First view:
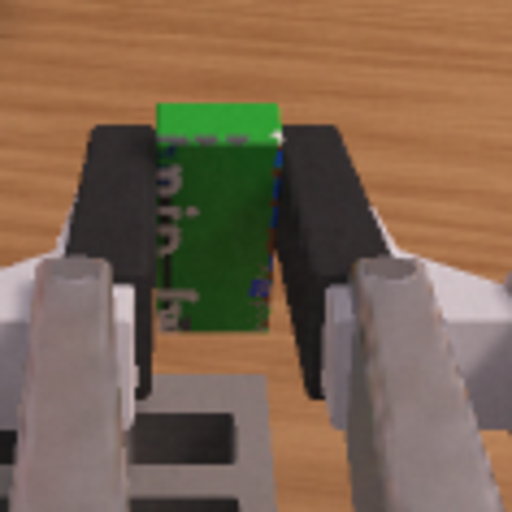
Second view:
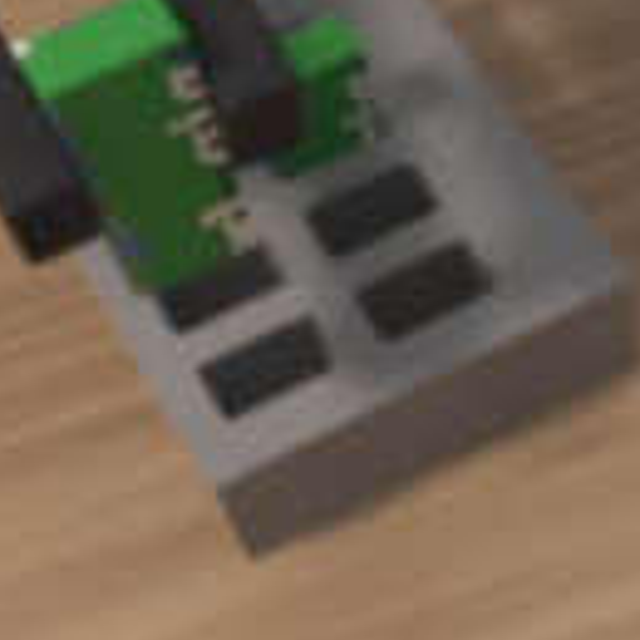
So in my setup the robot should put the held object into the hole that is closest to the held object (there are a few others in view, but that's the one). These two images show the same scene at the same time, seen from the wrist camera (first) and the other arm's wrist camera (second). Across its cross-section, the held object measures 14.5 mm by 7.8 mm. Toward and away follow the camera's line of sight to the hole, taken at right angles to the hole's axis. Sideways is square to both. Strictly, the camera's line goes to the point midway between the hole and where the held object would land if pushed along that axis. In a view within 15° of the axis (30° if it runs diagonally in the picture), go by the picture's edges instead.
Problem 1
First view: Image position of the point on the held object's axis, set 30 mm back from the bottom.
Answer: (218, 134)
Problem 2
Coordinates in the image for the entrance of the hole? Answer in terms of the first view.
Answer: (181, 438)
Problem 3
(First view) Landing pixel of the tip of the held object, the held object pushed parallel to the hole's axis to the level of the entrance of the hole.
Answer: (208, 436)
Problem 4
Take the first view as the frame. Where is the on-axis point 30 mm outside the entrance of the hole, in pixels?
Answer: (182, 294)
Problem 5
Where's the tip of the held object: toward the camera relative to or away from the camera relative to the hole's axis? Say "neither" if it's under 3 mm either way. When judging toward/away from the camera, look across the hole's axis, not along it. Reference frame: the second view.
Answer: neither
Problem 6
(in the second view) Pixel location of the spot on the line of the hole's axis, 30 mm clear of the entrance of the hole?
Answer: (208, 207)
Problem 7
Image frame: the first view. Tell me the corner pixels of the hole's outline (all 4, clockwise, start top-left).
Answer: (127, 412), (234, 412), (237, 465), (125, 465)
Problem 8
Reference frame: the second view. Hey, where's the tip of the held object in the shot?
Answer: (184, 247)
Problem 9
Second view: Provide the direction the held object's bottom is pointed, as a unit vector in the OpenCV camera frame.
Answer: [0.03, 0.44, 0.90]
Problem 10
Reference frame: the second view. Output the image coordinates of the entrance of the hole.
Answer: (269, 366)
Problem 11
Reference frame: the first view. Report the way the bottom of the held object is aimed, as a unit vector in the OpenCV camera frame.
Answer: [0.00, 0.81, 0.59]
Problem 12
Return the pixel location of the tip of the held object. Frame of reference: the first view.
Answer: (212, 313)
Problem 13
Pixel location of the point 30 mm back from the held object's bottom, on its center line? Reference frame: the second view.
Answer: (103, 53)
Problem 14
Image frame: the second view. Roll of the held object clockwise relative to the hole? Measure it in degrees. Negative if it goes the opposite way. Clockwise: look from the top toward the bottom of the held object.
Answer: 0
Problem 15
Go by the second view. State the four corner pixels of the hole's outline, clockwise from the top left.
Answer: (193, 368), (312, 310), (346, 364), (226, 423)
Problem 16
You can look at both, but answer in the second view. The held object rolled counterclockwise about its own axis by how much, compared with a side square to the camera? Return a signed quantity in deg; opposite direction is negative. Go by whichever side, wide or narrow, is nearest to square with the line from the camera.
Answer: 7
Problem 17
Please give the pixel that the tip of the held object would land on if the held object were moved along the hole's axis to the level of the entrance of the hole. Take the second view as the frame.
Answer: (240, 382)
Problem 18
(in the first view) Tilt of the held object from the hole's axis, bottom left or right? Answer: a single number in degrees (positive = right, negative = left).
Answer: 0
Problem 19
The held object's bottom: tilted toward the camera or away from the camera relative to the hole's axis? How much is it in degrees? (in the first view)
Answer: toward, 1 degree
